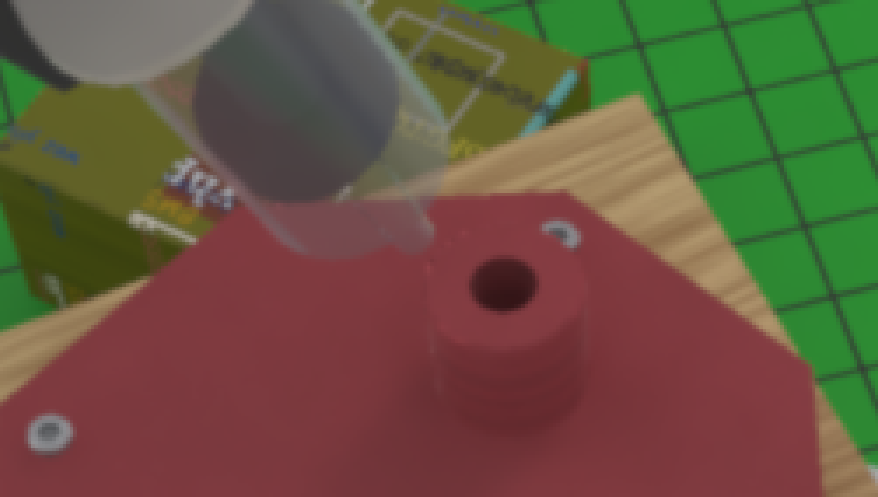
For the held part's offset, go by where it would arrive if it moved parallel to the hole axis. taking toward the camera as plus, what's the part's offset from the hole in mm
+3.0 mm
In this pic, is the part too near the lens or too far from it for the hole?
Too near
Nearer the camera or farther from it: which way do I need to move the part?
Farther from it.
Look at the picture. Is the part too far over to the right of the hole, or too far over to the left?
left
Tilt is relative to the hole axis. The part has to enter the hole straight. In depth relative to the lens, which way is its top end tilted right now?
Toward the lens
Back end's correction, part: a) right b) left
a
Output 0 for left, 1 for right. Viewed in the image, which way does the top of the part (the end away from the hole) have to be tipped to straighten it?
1
